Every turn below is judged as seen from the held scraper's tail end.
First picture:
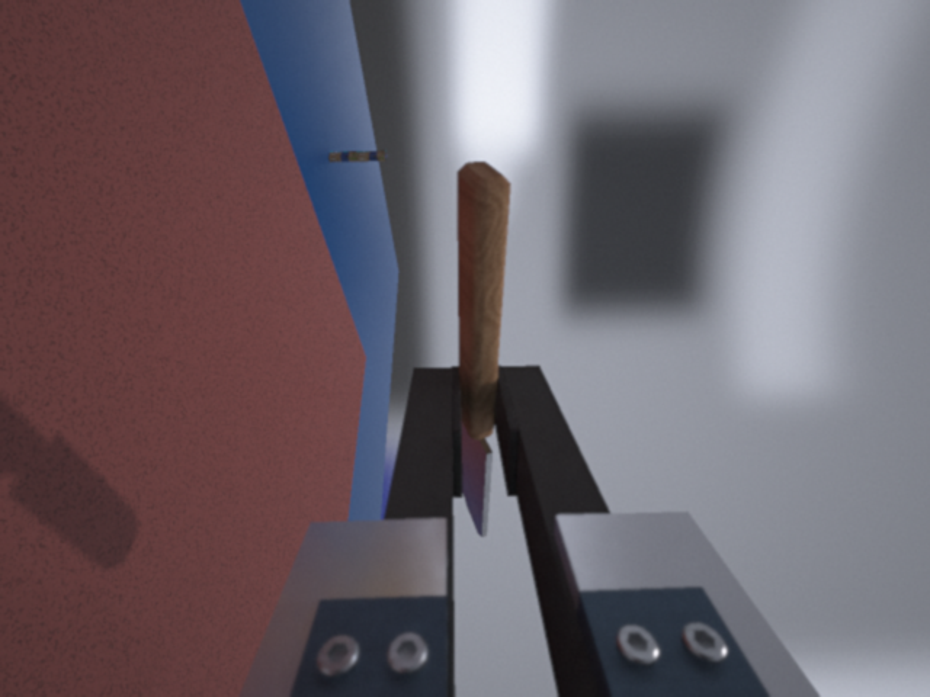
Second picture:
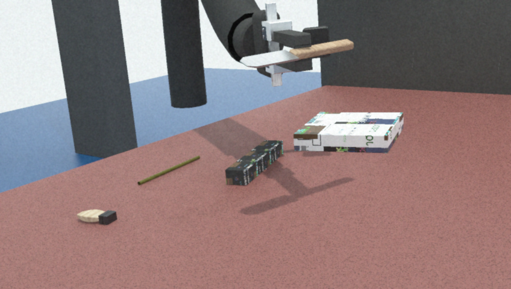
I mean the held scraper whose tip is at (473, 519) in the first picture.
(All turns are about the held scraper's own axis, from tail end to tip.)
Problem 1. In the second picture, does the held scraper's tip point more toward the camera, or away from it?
Toward

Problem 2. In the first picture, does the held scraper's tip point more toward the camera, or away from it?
Away

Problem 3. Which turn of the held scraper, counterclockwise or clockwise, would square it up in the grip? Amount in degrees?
Clockwise, 18.6 degrees

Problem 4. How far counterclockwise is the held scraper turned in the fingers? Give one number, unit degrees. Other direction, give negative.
+18.6
